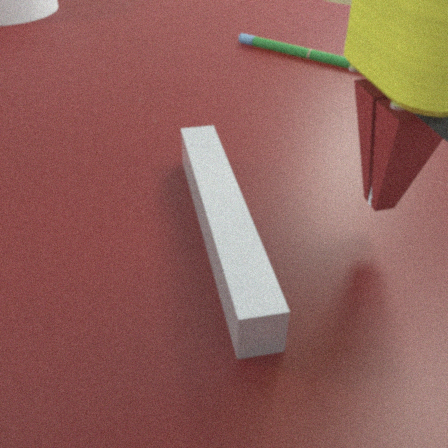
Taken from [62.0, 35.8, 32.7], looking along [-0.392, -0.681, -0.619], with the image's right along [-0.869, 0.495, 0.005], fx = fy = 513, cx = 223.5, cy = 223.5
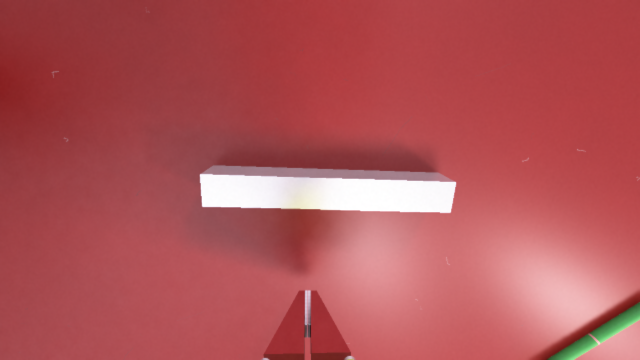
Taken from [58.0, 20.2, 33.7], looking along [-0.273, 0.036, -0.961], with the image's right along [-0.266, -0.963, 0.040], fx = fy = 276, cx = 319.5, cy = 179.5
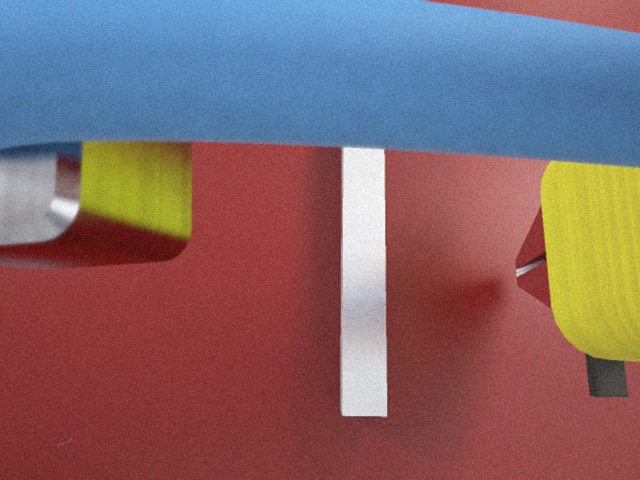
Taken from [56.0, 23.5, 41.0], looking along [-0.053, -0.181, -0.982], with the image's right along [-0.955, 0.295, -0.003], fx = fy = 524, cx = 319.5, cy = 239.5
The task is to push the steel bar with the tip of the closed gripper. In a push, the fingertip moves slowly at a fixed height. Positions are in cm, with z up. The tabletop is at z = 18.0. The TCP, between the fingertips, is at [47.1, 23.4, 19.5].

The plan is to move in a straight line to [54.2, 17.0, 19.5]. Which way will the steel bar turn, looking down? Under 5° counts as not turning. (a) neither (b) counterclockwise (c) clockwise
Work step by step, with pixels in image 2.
The push goes from [307, 296] to [387, 156].
In image 2, it goes mostly up.
The center of mass is at [328, 188].
The push's line passes right of the center of mass.
Pushing up, right of the center of mass, turns it counterclockwise.
Answer: b
